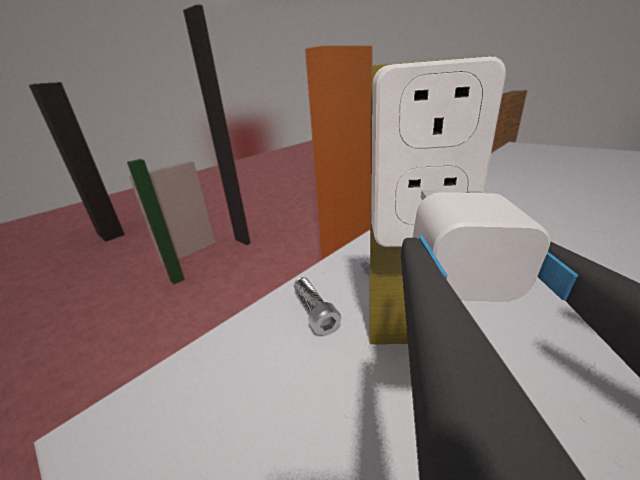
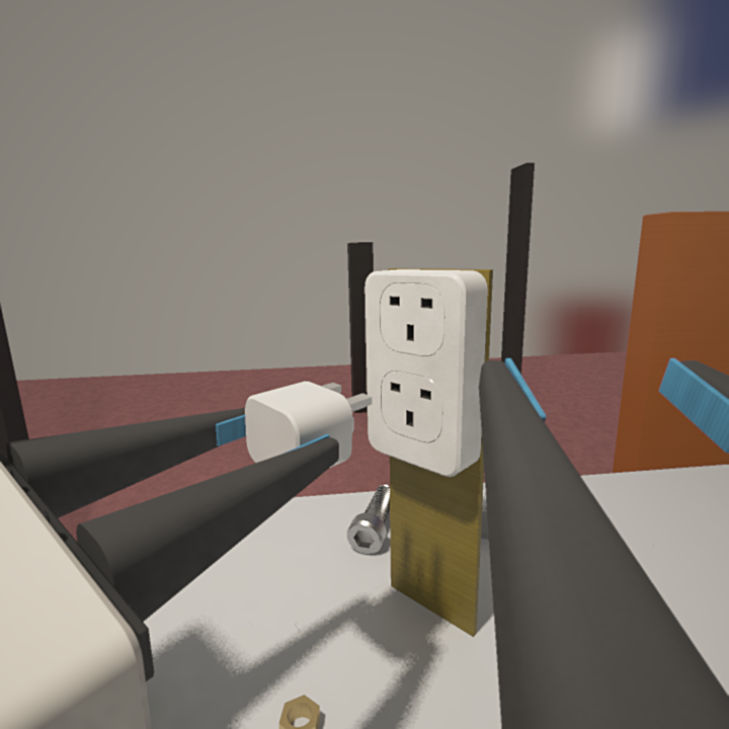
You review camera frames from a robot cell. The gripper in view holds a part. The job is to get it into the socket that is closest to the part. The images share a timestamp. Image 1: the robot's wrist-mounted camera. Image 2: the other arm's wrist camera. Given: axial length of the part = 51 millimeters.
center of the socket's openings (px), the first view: x=430, y=196
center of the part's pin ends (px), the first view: x=445, y=211
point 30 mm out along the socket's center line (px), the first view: x=445, y=215
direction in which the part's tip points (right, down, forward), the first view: [0.06, -0.48, 0.88]
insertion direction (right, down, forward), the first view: [0.05, -0.48, 0.88]
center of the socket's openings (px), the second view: x=409, y=406
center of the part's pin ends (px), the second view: x=352, y=410
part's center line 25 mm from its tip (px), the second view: x=314, y=423
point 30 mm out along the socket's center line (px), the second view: x=375, y=420
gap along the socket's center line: 42.9 mm
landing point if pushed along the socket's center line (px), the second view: x=403, y=391
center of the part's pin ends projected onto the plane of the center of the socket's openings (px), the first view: x=424, y=184

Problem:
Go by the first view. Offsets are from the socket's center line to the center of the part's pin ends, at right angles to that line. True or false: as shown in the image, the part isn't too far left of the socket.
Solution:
False

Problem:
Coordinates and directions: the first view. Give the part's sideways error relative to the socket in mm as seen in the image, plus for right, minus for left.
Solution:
-5.0 mm

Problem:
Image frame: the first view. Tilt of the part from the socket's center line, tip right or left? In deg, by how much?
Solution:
1 degree right

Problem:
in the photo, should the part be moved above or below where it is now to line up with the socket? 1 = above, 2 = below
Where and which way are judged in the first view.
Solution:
2
